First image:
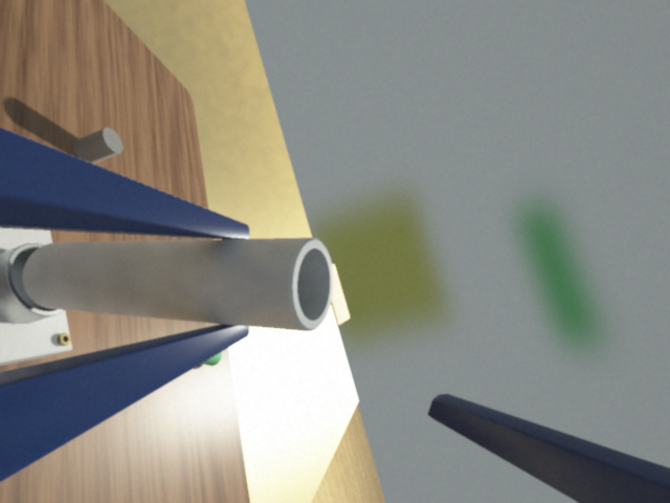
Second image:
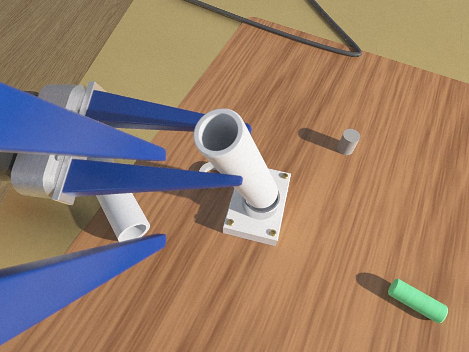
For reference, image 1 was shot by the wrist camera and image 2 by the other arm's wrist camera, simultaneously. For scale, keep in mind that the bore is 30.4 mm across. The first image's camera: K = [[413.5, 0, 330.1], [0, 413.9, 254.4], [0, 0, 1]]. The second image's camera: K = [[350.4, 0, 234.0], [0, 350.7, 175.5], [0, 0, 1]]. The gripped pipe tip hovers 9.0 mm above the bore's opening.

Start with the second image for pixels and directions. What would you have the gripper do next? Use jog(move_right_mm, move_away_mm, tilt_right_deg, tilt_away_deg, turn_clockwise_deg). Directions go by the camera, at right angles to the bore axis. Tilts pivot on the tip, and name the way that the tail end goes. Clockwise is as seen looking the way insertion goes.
jog(1.0, 1.1, 13, 17, 0)
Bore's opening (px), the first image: (44, 278)
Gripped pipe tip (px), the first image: (59, 275)
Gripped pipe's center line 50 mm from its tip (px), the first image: (138, 278)
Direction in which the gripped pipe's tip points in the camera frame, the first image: [-0.91, 0.00, 0.42]
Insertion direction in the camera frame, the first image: [-0.94, 0.29, 0.19]
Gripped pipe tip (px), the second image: (261, 191)
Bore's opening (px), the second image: (261, 196)
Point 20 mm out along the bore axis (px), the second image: (263, 184)
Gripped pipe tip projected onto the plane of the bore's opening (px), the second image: (260, 196)
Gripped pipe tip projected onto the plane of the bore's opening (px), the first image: (42, 281)
